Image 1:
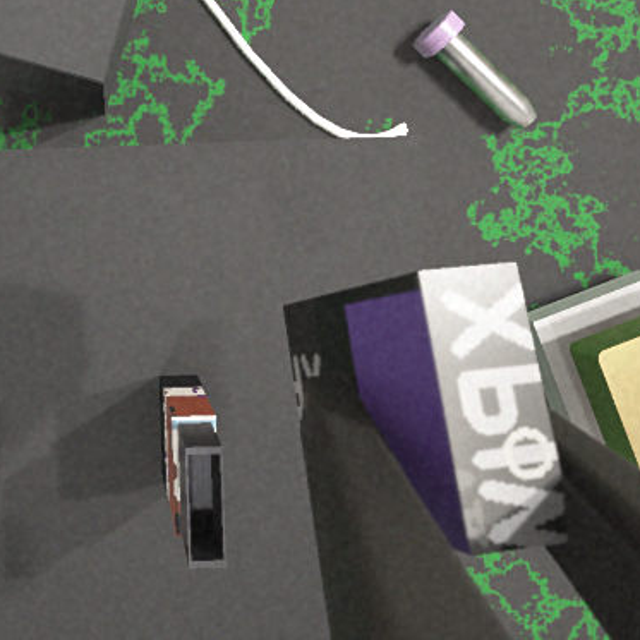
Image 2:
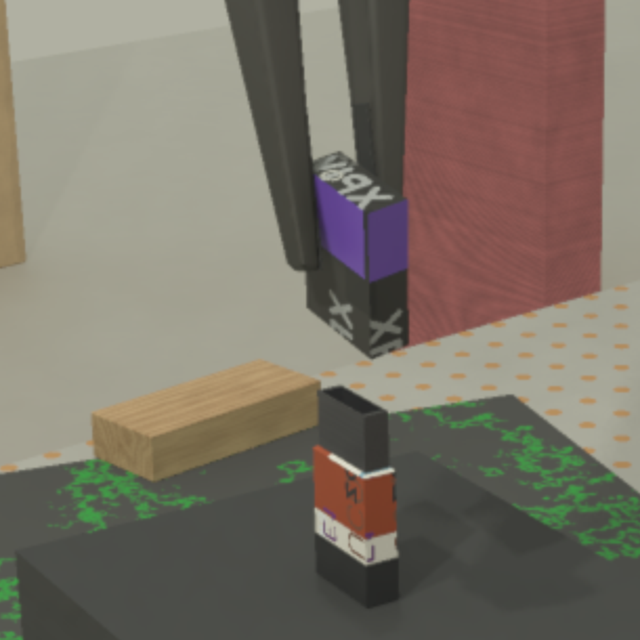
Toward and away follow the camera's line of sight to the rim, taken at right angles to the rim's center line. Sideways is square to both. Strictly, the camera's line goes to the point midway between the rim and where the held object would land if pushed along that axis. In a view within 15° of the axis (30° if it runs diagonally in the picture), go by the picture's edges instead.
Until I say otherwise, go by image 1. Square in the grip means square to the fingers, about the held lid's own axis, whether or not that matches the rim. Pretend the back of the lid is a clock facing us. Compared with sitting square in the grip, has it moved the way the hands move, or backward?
It has moved backward, 8°.
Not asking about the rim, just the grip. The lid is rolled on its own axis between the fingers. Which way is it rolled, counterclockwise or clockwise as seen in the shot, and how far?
Counterclockwise, 8°
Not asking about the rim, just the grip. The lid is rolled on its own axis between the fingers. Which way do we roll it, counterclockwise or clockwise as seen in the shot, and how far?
Clockwise, 8°
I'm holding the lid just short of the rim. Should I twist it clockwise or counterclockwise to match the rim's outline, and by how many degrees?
Clockwise, 3 degrees.
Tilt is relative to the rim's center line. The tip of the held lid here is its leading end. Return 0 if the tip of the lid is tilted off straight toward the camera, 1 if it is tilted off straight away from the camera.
1
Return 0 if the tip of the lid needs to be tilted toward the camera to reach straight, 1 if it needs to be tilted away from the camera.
0
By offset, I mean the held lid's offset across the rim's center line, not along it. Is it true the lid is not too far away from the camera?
Yes
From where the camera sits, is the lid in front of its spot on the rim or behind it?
in front
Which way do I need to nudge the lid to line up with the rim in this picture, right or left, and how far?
Left, 22.7 mm
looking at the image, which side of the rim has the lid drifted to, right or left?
right
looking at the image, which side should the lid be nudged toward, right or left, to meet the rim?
left
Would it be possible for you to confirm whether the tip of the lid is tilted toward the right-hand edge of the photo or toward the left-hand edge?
It is tilted toward the left-hand edge.
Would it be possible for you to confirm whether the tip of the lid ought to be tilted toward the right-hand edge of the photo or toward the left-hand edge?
It ought to be tilted toward the right-hand edge.
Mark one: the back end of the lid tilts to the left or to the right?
right
